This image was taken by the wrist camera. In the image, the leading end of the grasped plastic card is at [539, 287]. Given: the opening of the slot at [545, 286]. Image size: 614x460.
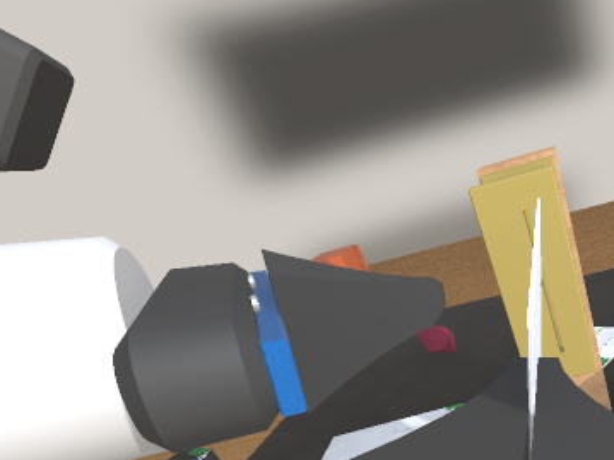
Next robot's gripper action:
Tilt the grasped plastic card's tail end 2° nearer to the camera, pivoting on its leading end. Roll it 14° anticlockwise, as seen from its tail end. Move the grasped plastic card 2.0 mm to the right and 6.6 mm further from the camera. Then push it straight in.
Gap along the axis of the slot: 20.7 mm
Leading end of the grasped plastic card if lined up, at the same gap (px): [545, 307]
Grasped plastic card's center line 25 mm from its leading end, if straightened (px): [538, 317]
